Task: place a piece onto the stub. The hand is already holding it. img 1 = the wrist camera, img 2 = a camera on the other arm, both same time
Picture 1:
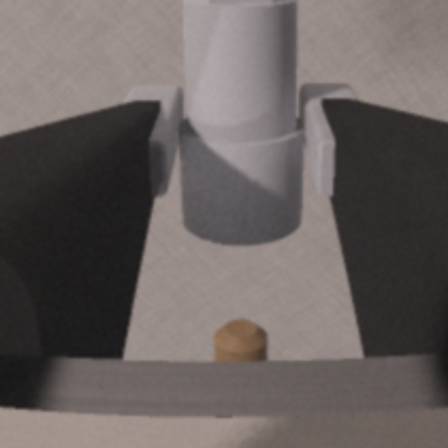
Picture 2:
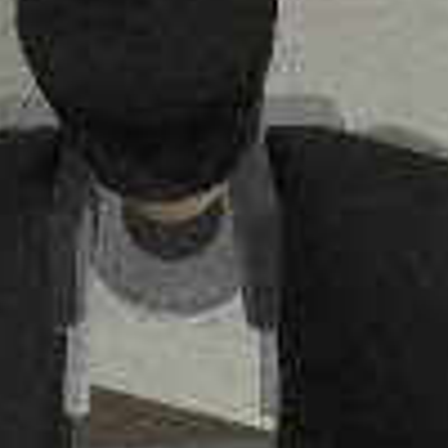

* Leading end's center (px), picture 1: [242, 219]
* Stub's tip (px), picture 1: [240, 327]
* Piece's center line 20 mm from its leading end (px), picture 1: [241, 104]
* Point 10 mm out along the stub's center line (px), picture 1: [240, 280]
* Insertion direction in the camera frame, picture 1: [0.02, 0.95, 0.30]
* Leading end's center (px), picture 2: [172, 210]
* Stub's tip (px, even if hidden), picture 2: [170, 170]
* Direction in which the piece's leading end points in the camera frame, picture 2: [-0.07, -0.19, -0.98]
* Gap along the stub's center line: 21.9 mm
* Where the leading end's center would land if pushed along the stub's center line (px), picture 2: [166, 170]
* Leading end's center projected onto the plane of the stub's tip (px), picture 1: [242, 327]
